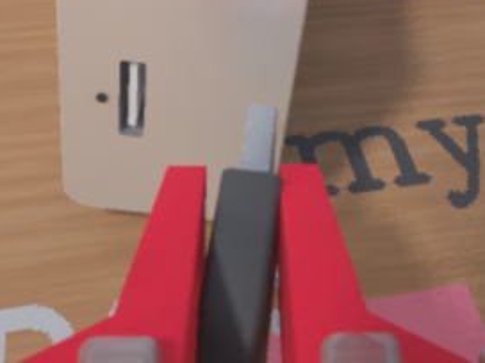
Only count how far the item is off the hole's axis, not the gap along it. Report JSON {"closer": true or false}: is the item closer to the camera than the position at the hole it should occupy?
{"closer": true}

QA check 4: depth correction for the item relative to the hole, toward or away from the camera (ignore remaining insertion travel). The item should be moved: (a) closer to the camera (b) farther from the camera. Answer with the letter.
b

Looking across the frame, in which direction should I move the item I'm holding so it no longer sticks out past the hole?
To the left.

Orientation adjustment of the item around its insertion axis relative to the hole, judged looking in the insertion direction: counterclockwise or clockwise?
clockwise

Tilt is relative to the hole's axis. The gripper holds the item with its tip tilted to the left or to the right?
The tip is tilted to the right.

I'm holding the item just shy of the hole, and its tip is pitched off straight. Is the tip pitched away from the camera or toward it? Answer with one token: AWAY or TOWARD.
TOWARD

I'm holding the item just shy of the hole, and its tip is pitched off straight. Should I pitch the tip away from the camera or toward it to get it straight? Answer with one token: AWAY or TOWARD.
AWAY

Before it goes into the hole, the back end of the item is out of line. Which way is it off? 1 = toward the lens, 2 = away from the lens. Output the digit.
2
